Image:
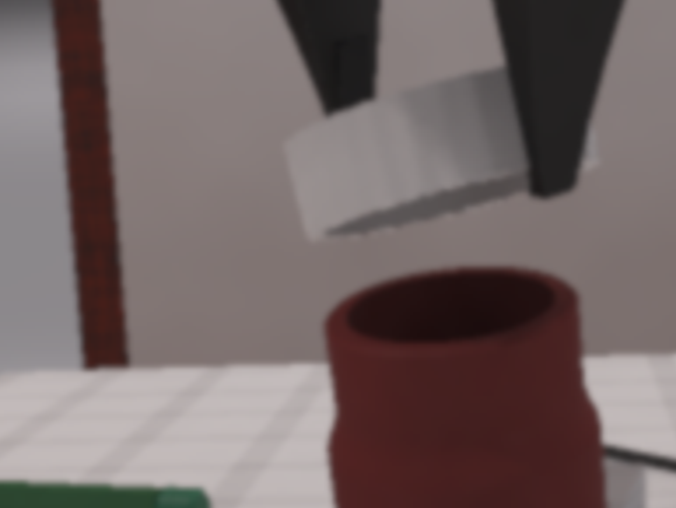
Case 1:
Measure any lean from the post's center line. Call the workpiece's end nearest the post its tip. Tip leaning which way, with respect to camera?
Toward the camera.
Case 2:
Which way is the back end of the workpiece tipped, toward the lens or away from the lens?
Away from the lens
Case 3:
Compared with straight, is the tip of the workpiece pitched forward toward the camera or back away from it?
The tip is pitched forward toward the camera.
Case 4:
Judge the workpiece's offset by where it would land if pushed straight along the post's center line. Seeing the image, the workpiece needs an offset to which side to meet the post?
The left
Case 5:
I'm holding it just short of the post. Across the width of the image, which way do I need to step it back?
To the left.
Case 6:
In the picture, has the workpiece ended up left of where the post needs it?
No
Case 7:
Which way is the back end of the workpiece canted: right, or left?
It's canted left.
